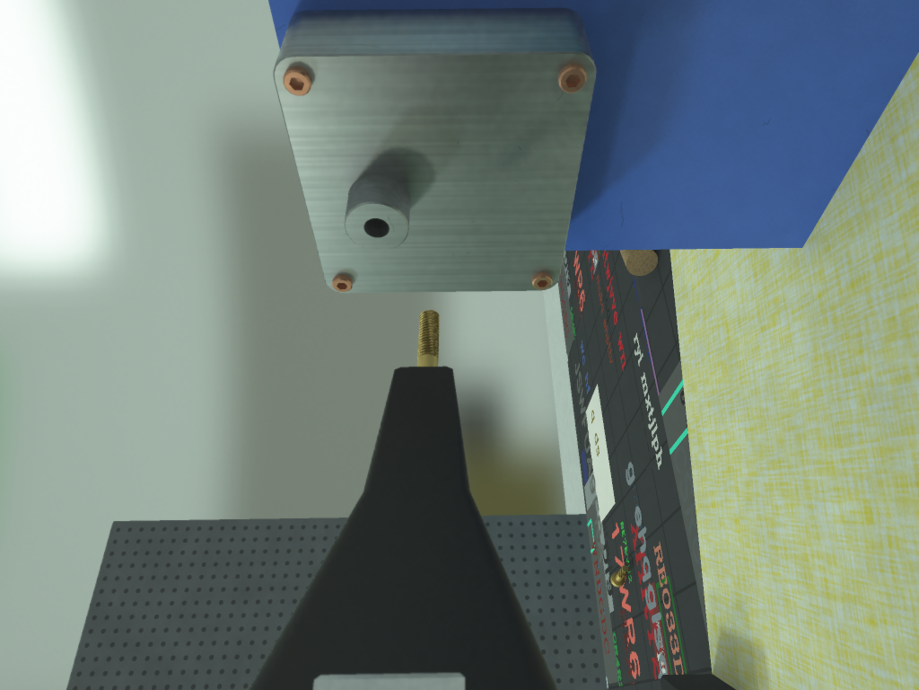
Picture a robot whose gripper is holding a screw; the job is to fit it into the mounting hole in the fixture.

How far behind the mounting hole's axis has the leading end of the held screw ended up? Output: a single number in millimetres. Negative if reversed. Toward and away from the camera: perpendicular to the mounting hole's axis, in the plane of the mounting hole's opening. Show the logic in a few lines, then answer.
Leading end at (429, 315), mounting hole at (376, 228)
Gap along the axis ≈ 20.3 mm
Pushed straight in, it lands at (430, 258)
Its miss has a component of 26.0 px away from the viewer
Scale that way ≈ 2.83 px/mm
Offset = 26.0 / 2.83 = 9.2 mm
=> 9.2
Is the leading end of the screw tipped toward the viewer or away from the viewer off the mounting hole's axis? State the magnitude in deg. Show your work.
If it were straight, the screw would be seen about 49° from end-on
It's seen about 50° from end-on
Its tail end leans 50 - 49 = 1° away from the viewer, so its leading end points toward the viewer
=> Toward, 1 deg
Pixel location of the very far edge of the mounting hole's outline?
(376, 237)
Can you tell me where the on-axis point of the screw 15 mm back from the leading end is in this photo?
(427, 365)
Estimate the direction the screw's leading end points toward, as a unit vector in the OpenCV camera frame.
[0.00, -0.80, 0.60]
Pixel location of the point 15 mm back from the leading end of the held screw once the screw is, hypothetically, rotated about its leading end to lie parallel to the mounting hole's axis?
(428, 364)
